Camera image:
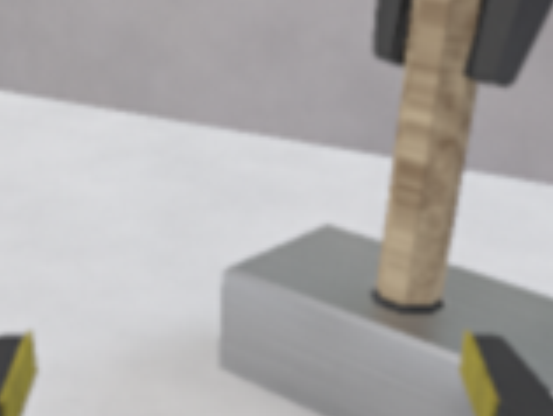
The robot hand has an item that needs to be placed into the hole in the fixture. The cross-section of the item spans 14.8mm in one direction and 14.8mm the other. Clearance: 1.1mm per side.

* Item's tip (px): x=409, y=291
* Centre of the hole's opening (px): x=407, y=297
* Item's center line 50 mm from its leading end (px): x=440, y=81
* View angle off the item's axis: 65 deg
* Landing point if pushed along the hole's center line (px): x=408, y=297
